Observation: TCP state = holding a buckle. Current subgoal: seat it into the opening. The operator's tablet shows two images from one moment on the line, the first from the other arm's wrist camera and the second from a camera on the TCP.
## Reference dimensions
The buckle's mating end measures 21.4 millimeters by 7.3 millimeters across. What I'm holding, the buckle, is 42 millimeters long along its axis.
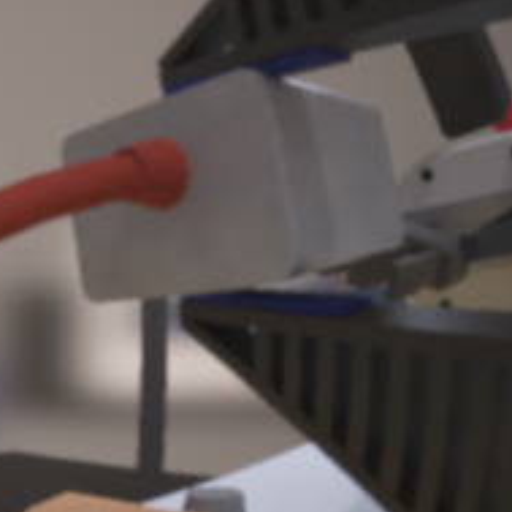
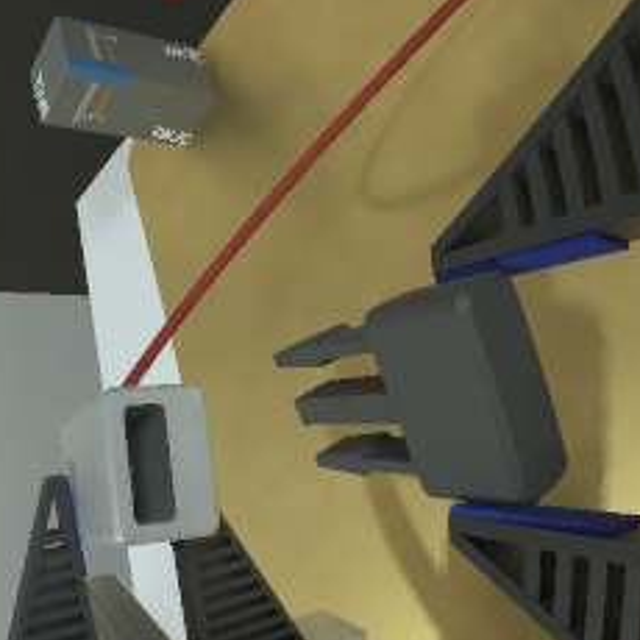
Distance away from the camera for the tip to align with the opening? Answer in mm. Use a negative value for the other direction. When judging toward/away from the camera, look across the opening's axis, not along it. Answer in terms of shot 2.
-18.6
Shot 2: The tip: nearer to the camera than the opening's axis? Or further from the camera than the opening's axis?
further
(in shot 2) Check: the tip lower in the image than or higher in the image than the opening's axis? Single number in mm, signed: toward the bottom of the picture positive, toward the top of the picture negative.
-2.1
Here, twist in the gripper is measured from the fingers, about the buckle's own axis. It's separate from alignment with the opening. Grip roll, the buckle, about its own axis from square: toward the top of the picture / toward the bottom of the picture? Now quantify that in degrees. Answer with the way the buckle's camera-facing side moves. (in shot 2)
down, 22.2°
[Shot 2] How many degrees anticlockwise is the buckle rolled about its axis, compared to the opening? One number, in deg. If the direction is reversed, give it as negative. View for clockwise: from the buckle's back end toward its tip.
22.2
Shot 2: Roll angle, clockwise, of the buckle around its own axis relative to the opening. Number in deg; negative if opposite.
-22.2
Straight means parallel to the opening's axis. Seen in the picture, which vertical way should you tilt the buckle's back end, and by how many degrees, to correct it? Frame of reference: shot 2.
Up, 7.6°
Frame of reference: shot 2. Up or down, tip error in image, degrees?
Up 7.6°
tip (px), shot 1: (356, 270)
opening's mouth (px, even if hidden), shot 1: (308, 173)
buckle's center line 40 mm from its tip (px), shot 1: (425, 249)
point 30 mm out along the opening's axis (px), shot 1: (366, 174)
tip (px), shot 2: (313, 402)
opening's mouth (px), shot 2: (150, 463)
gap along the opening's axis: 29.9 mm
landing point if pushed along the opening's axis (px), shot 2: (232, 428)
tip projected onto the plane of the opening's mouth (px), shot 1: (297, 291)
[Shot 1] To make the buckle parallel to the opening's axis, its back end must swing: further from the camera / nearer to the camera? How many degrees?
further, 7.7°
